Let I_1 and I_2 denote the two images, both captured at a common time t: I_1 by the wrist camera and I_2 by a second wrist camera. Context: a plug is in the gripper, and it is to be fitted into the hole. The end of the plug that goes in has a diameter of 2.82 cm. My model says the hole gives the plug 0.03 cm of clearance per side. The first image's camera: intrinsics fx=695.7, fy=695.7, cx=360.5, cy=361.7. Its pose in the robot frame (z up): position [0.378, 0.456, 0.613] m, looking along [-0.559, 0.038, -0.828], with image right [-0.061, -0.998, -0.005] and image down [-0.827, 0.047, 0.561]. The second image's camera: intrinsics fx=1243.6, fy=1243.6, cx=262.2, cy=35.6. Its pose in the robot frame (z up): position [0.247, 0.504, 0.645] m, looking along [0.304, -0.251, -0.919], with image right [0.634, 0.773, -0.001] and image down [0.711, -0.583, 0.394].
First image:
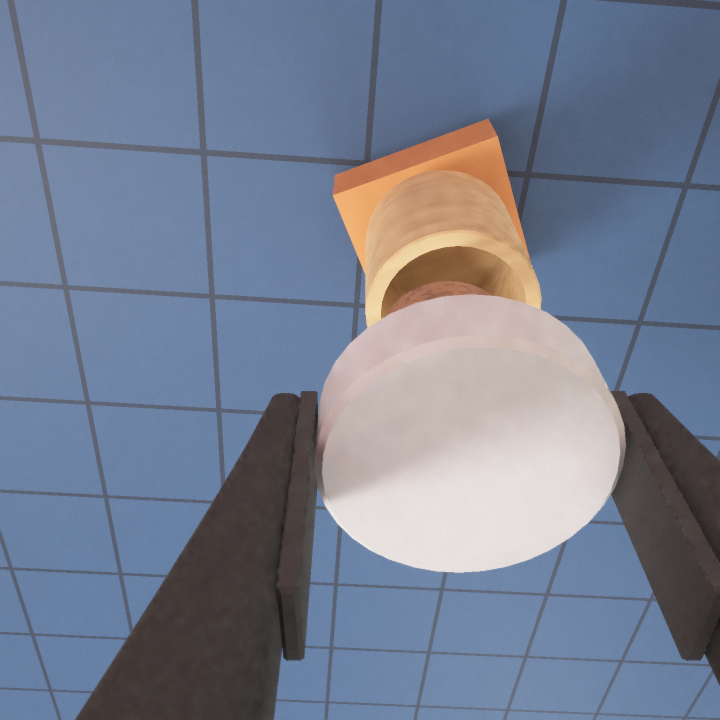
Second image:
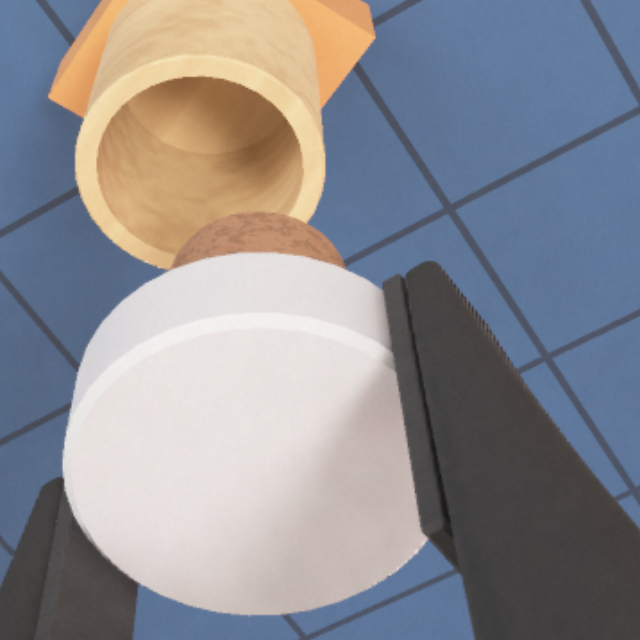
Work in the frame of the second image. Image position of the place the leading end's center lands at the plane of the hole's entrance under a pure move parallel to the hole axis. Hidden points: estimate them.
(259, 193)
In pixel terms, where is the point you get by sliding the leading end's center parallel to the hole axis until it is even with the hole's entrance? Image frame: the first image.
(433, 277)
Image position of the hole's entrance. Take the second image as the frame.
(200, 170)
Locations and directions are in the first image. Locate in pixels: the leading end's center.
(444, 341)
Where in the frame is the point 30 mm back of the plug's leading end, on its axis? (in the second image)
(259, 465)
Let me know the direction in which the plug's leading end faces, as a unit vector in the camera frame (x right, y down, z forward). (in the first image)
[0.00, -0.54, 0.84]
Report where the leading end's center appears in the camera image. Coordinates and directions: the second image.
(258, 288)
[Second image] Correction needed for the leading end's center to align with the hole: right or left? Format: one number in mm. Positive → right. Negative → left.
-8.4
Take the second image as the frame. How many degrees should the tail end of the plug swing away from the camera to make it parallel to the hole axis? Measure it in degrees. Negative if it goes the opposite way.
-1
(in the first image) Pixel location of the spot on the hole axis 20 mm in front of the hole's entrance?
(465, 369)
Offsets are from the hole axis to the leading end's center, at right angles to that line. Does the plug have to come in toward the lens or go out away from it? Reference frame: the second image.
in
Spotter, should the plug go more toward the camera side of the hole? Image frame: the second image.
Yes
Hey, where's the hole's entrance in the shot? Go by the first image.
(453, 312)
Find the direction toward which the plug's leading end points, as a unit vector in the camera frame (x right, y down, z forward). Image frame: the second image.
[-0.01, -0.41, 0.91]
